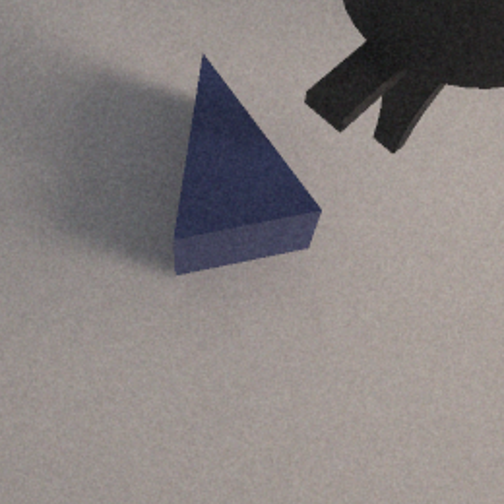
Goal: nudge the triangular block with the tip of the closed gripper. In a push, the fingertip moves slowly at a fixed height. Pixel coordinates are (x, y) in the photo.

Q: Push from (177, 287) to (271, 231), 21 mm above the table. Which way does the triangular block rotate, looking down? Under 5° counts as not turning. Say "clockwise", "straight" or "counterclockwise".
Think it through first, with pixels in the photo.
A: In the photo, it goes mostly right.
The center of mass is at (229, 183). Projected to the push's height, it's at (230, 179).
The push's line passes below the center of mass.
Pushing right, below the center of mass, turns it counterclockwise.
Answer: counterclockwise
